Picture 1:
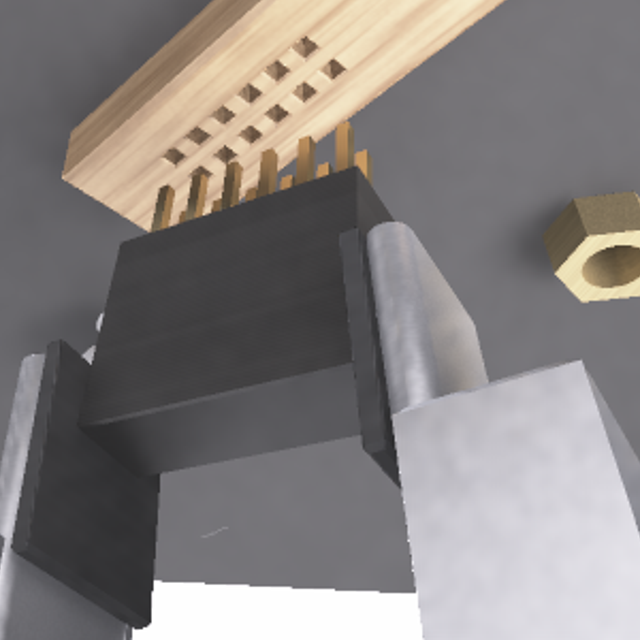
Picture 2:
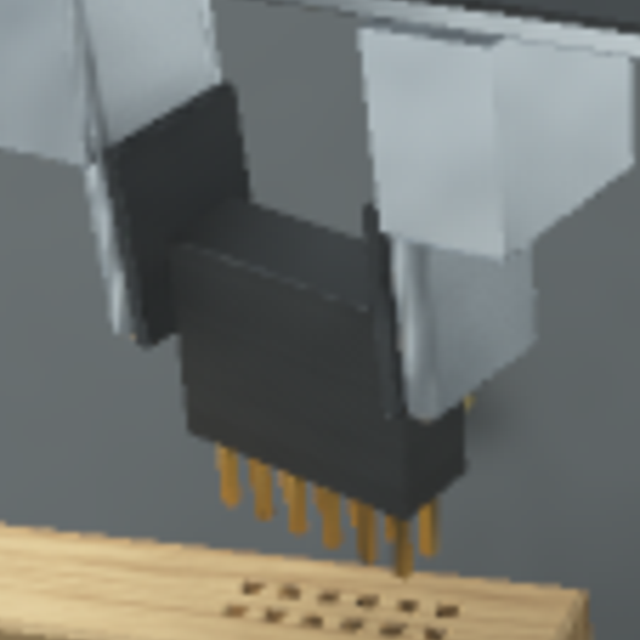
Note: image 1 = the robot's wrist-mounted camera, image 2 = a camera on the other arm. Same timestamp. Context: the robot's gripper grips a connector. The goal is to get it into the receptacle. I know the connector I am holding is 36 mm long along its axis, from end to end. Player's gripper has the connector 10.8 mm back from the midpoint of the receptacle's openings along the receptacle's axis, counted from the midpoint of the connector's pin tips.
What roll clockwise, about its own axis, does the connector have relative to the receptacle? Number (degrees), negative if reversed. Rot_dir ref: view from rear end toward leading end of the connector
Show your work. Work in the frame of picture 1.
Across its leading end, its midline runs from (173, 203) to (360, 139)
Matched to the receptacle, that would run from (192, 220) to (341, 119)
So it's rolled about 17° clockwise
So: 17
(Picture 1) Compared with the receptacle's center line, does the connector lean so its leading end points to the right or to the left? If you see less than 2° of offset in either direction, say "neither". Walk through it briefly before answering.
Leading end at (262, 173)
30 mm back along its center line: (240, 379)
If it were straight, that would be at (268, 374)
The difference has a component of 28.2 px to the left
At about 9.78 px/mm, that's 28.2 / 9.78 = 2.9 mm
Its rear end leans asin(2.9 / 30) = 6° that way, so its leading end points to the right
So: Right
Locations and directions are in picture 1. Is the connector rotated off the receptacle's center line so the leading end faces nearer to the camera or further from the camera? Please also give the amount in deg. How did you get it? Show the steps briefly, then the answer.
Leading end at (262, 173)
30 mm back along its center line: (240, 379)
If it were straight, that would be at (268, 374)
The difference has a component of 5.0 px further from the camera
At about 5.73 px/mm, that's 5.0 / 5.73 = 0.9 mm
Its rear end leans asin(0.9 / 30) = 2° that way, so its leading end points nearer to the camera
So: Nearer, 2°
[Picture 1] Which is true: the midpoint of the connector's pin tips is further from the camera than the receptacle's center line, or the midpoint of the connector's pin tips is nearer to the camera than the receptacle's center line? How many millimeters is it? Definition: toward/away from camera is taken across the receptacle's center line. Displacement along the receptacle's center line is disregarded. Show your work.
Picture 1: leading end at (262, 173), receptacle at (250, 116)
Picture 2: leading end at (328, 526), receptacle at (340, 609)
Let g be the gap along the axis, d the offset away from picture 1's camera, and s the offset to the right in picture 1
s ≈ 1.4 mm
In picture 1 it looks 7.2 mm out along the axis: 0.64 g + 0.77 d - 0.01 s = 7.2
In picture 2 it looks 0.0 mm across the axis (right is positive): 0.94 d - 0.34 s = 0.0
Solving: g = 10.7 mm, d = 0.5 mm
So: Further, 0.5 mm
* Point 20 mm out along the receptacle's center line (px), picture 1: (252, 224)
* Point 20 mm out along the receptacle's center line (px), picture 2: (320, 464)
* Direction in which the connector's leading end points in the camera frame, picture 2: [0.07, 0.71, 0.70]
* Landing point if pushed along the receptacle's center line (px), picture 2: (339, 603)
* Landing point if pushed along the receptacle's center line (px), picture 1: (260, 118)
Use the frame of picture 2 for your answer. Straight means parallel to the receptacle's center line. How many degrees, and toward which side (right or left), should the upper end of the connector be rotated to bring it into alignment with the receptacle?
3° to the left
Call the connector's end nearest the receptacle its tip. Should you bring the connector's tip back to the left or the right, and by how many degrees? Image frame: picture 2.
The right, 3°
